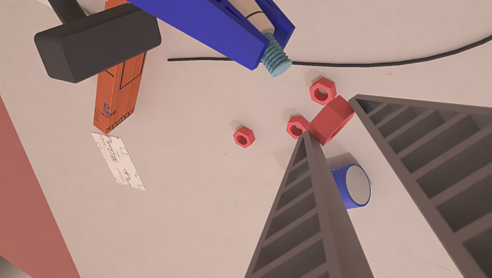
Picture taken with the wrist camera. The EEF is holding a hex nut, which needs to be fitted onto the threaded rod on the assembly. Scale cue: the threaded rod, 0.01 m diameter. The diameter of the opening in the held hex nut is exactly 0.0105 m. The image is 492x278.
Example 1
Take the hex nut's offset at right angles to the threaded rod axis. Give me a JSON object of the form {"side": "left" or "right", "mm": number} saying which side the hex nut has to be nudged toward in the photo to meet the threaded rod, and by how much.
{"side": "left", "mm": 3}

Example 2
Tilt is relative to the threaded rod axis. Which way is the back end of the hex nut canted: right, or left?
It's canted right.

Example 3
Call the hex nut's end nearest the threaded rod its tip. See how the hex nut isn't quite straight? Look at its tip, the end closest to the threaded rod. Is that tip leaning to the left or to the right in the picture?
Left

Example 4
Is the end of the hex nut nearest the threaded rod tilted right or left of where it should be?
left
